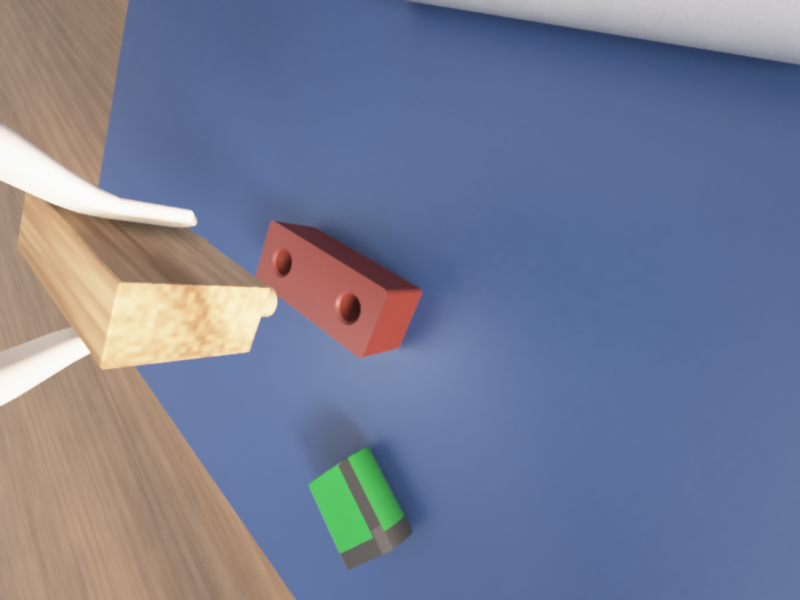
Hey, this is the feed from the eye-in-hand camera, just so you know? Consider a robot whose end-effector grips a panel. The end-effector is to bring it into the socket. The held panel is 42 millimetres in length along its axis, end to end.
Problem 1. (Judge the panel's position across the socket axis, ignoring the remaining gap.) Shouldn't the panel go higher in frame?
No

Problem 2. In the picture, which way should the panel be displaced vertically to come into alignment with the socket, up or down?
Down

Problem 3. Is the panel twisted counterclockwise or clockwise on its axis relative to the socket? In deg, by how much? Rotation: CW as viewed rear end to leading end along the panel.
Counterclockwise, 1 degree

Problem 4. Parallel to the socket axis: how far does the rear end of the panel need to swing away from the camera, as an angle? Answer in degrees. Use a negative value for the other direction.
+1

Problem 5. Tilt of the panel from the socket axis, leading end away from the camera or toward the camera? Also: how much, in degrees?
Away, 1 degree

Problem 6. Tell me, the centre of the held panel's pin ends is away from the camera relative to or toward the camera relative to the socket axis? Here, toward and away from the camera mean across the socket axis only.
Away

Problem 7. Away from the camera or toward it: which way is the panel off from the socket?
away

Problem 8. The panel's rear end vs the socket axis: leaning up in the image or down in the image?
Up

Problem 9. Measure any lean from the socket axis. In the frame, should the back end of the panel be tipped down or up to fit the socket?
down

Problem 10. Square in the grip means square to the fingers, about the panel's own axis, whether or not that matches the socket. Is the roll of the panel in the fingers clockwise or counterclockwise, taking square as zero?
Clockwise
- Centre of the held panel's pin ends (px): (233, 274)
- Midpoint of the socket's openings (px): (312, 283)
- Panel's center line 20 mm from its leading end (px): (165, 269)
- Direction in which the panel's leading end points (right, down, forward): [0.55, 0.01, 0.84]
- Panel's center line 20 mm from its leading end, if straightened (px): (164, 273)
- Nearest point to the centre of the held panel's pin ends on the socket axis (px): (247, 284)
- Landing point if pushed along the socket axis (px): (299, 275)
